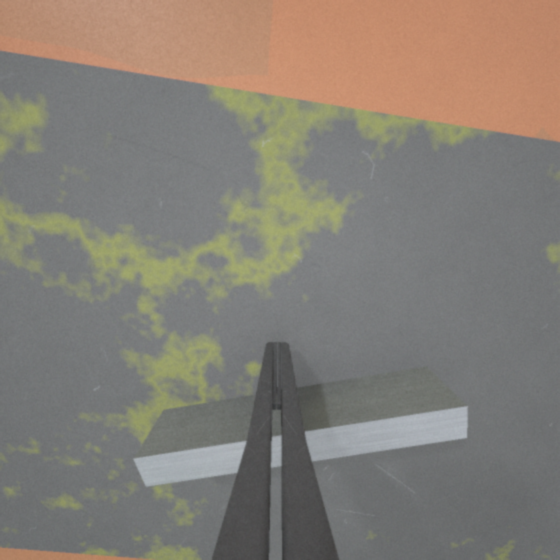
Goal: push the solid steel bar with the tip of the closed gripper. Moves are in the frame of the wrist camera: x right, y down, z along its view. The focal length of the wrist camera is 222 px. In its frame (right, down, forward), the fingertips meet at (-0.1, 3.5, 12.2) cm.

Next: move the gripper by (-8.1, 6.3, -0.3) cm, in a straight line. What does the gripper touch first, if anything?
The solid steel bar

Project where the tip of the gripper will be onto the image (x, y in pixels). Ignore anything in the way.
(125, 463)

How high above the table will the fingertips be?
2.4 cm

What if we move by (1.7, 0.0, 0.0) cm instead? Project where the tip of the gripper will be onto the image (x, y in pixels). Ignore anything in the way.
(307, 344)

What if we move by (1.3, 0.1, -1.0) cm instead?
(302, 351)

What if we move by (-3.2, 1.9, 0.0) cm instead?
(219, 379)

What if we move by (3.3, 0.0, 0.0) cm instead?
(337, 344)
